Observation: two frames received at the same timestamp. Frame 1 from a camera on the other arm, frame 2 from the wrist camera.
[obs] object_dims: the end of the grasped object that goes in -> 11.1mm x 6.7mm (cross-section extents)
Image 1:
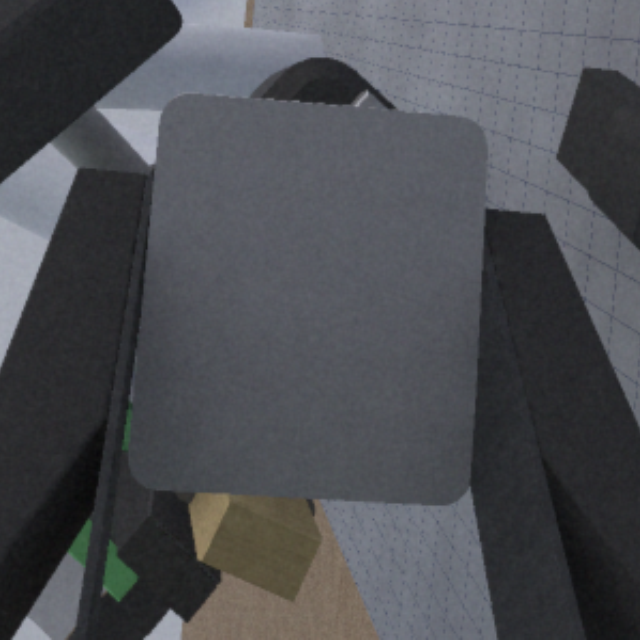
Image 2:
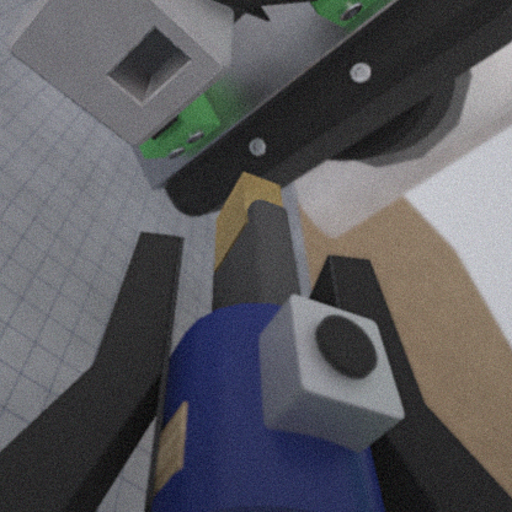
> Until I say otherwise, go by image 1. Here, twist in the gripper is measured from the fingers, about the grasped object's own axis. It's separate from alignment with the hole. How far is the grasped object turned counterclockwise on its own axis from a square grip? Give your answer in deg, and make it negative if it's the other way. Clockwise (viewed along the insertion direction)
-16
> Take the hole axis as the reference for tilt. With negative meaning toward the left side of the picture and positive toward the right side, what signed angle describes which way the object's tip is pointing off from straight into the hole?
+4°
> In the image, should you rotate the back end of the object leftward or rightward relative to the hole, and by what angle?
Rightward, 4°
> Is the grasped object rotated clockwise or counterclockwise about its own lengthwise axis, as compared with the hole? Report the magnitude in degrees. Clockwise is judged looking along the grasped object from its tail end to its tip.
22° counterclockwise
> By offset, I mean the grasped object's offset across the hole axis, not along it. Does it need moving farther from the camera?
No.
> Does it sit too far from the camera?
Yes.
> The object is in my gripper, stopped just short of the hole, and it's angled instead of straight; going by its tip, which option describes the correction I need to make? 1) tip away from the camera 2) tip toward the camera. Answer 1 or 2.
2
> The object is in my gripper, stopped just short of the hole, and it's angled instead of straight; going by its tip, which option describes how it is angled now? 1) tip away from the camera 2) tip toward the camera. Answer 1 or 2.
1
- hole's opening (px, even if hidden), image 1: (251, 288)
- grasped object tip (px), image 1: (262, 552)
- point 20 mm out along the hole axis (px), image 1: (236, 248)
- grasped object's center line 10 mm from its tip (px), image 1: (245, 498)
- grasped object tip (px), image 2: (247, 200)
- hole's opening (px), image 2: (147, 68)
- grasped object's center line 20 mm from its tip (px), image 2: (251, 293)
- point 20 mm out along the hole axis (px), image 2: (119, 146)
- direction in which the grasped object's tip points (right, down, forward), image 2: [0.05, -0.53, 0.85]
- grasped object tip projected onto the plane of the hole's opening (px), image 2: (247, 179)
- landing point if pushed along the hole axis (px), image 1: (268, 585)
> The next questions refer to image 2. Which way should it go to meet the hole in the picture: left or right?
Left
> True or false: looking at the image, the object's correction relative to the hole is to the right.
False
